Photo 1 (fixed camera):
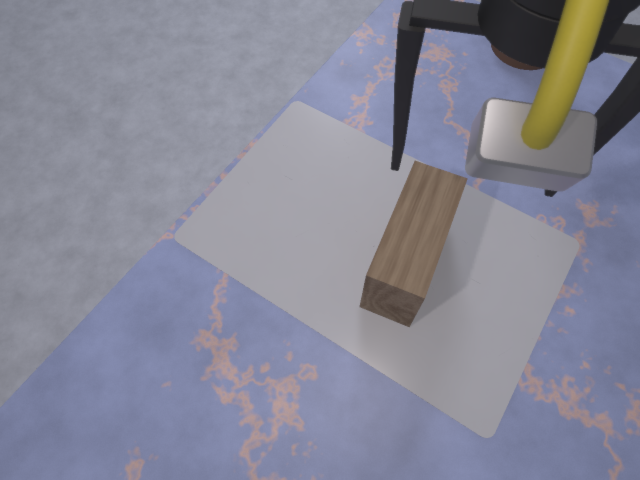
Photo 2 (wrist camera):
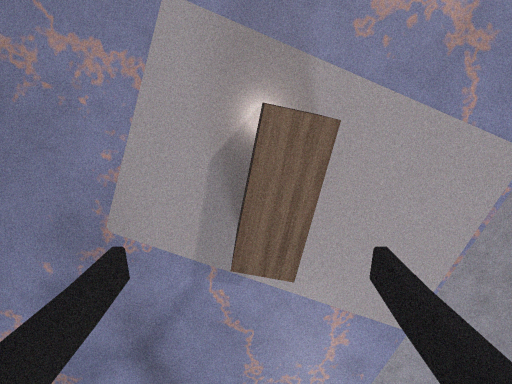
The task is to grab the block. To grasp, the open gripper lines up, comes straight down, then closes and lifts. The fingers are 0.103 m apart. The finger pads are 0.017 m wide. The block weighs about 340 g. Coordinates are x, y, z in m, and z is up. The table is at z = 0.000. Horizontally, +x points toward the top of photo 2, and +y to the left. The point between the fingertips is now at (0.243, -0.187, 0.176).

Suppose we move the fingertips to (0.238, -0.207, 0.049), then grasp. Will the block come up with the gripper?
Yes.

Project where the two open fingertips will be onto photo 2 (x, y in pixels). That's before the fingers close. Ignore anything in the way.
(215, 187) and (337, 186)

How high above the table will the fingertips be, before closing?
0.049 m

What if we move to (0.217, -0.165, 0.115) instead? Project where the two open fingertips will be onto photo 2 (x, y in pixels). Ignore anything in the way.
(139, 246) and (296, 245)

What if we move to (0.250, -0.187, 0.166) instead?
(135, 237) and (364, 236)
